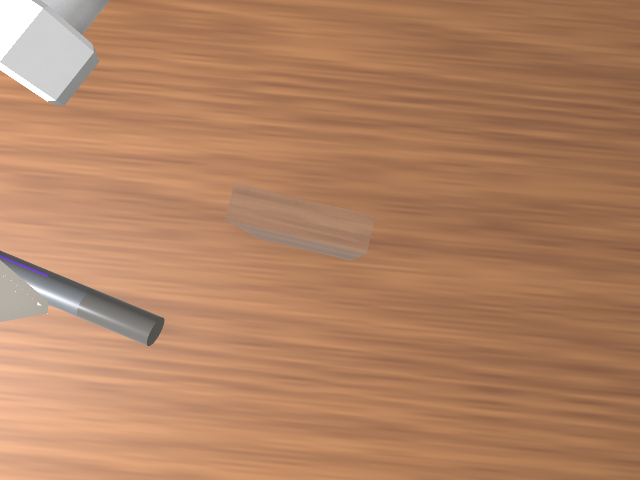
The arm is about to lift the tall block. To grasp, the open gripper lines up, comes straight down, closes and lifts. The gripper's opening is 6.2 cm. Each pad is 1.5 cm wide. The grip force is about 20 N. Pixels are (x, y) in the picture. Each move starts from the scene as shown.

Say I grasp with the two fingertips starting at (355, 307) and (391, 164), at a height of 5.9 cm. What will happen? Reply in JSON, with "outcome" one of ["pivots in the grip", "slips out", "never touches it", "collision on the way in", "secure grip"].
{"outcome": "secure grip"}

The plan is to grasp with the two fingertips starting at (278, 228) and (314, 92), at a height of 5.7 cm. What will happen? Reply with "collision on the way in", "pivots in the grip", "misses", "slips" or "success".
collision on the way in

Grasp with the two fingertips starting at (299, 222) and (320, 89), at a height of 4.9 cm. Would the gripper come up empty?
Yes.

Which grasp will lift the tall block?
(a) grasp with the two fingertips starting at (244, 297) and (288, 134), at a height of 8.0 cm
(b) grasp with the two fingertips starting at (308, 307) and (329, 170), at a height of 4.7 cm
(b)

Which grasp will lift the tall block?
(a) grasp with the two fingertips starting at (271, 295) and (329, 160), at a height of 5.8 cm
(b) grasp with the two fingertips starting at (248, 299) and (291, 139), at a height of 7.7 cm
(a)

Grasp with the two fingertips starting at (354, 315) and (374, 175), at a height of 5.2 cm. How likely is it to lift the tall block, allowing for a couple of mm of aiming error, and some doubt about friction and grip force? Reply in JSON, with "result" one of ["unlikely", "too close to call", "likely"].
{"result": "likely"}
